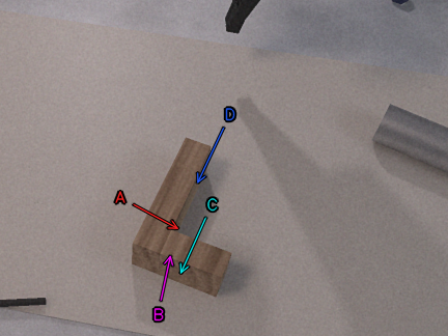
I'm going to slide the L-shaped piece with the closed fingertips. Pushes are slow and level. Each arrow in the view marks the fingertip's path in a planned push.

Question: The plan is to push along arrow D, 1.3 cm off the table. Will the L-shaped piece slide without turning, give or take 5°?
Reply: Yes
